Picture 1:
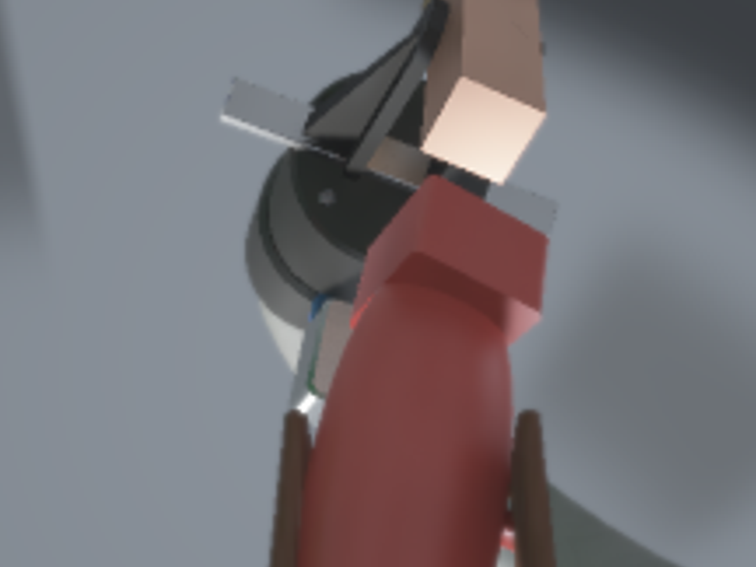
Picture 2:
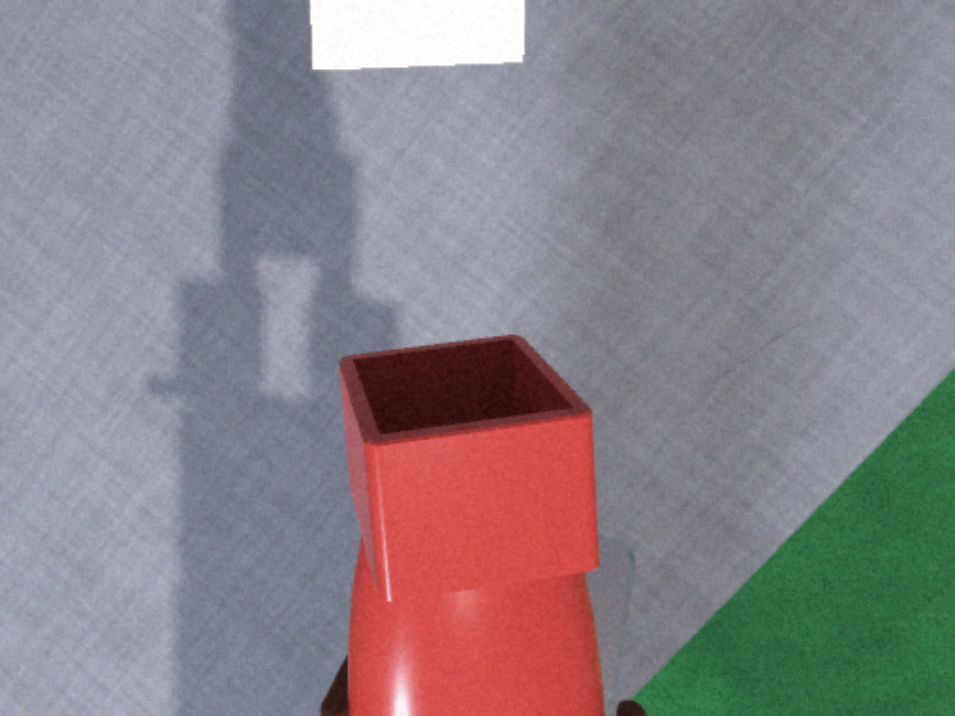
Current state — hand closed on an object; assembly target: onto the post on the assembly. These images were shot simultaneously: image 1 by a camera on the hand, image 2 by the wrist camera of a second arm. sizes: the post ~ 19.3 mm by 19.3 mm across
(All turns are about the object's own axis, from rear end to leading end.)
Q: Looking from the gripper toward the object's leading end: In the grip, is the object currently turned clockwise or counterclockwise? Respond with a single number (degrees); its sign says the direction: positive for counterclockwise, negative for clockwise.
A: -29
